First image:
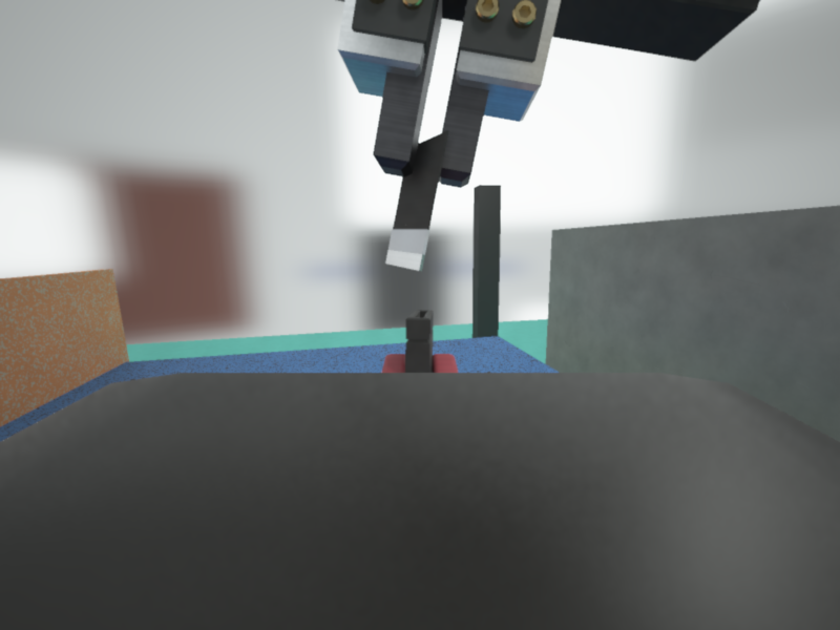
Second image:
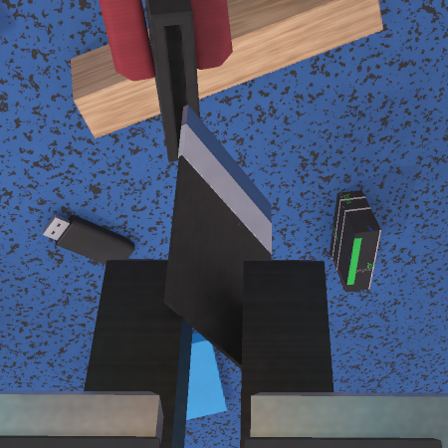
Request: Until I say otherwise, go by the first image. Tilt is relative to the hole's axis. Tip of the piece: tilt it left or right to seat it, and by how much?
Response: Right by 10.5°

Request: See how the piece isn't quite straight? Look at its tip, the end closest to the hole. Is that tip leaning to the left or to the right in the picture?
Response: Left

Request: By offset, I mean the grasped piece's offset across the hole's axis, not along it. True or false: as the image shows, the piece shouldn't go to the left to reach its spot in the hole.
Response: True

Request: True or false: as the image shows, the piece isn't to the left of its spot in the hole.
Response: False

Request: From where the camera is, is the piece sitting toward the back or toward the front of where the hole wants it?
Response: back

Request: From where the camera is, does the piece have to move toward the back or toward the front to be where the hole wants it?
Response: front

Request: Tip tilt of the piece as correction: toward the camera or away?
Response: As correction, the tip should be tilted 2.9° toward the camera.

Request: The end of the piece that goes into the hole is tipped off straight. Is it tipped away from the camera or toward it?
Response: away
